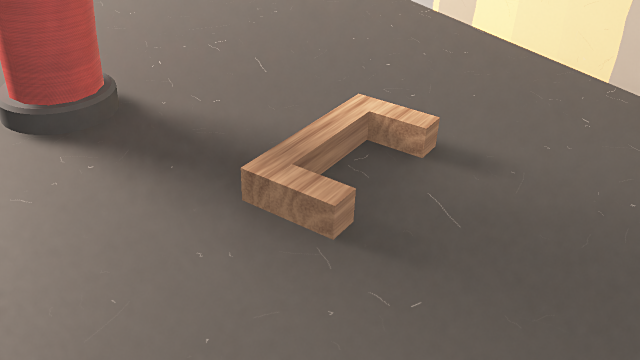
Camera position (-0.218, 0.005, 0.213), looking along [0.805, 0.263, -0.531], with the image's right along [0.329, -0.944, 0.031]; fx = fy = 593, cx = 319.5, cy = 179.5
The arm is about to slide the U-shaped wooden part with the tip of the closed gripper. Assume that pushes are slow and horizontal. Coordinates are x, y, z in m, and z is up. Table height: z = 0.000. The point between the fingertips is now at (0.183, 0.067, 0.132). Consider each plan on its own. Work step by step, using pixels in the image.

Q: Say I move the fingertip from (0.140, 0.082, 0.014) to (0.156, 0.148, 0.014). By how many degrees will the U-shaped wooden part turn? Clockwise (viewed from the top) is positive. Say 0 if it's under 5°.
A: Center of mass: (336, 151)
Path: (376, 145) to (295, 120)
Looking along the push, its line passes 0.020 m right of the center of mass.
Pushing on the right turns it counterclockwise.
Answer: -32

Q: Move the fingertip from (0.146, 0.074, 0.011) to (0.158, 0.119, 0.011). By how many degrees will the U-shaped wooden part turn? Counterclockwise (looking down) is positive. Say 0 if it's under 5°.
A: Center of mass: (336, 151)
Path: (387, 148) to (332, 129)
Looking along the push, its line passes 0.028 m right of the center of mass.
Pushing on the right turns it counterclockwise.
Answer: 17

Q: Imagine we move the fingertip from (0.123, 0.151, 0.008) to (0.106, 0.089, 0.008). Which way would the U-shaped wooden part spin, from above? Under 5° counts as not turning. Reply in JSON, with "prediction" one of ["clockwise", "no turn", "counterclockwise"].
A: Center of mass: (336, 151)
Path: (274, 146) to (351, 175)
Looking along the push, its line passes 0.014 m right of the center of mass.
Pushing on the right turns it counterclockwise.
Answer: {"prediction": "counterclockwise"}
